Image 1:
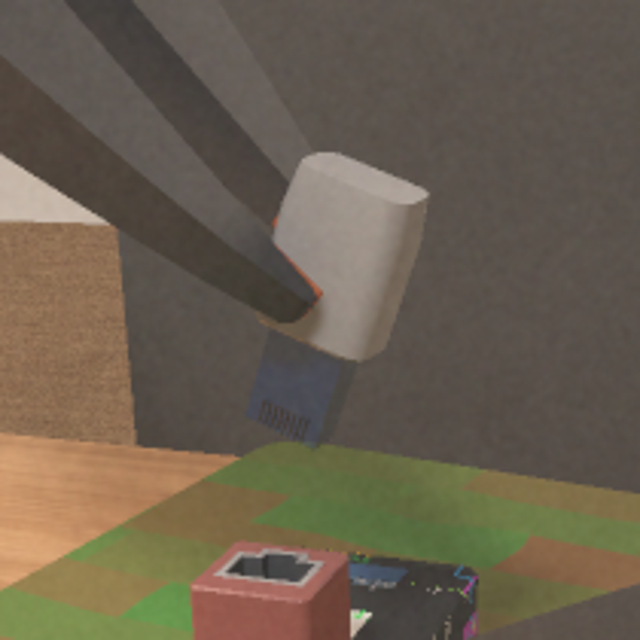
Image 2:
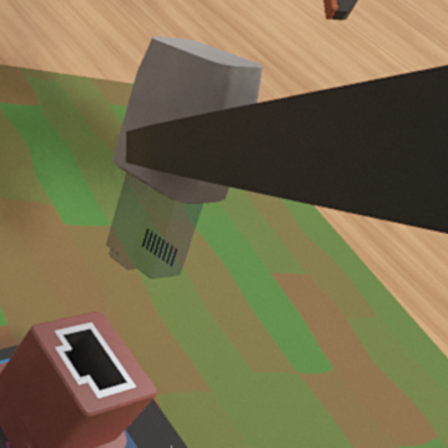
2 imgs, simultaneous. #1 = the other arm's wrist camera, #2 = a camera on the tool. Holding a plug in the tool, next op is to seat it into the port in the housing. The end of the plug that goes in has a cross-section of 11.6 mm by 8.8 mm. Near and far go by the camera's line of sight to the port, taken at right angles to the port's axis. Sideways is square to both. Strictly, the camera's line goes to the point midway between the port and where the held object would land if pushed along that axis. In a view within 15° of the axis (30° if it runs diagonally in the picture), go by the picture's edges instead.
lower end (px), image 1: (289, 427)
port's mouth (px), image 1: (269, 568)
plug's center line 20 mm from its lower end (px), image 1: (328, 298)
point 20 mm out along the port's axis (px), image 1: (263, 443)
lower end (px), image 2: (141, 260)
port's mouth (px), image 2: (94, 358)
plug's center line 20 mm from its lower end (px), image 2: (174, 152)
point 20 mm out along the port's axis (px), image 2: (148, 289)
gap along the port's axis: 22.7 mm
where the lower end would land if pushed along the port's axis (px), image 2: (82, 340)
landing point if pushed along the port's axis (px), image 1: (295, 571)
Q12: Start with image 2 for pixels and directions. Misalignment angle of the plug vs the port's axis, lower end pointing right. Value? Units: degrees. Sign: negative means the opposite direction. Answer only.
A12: +17
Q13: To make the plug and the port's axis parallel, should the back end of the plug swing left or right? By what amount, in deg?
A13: 17° right
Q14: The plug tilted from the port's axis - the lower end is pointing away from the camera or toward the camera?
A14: toward
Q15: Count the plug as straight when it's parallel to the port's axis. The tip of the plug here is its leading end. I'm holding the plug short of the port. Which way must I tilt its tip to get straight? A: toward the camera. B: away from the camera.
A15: B
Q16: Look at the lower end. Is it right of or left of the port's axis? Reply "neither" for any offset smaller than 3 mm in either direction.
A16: left
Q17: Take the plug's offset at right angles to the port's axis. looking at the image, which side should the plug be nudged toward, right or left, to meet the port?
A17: right
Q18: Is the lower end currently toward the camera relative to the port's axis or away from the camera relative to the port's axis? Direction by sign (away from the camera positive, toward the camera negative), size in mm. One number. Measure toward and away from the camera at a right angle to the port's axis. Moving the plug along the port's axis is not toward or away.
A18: +1.8
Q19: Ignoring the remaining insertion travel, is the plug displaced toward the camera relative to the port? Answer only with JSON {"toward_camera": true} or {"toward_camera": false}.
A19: {"toward_camera": false}
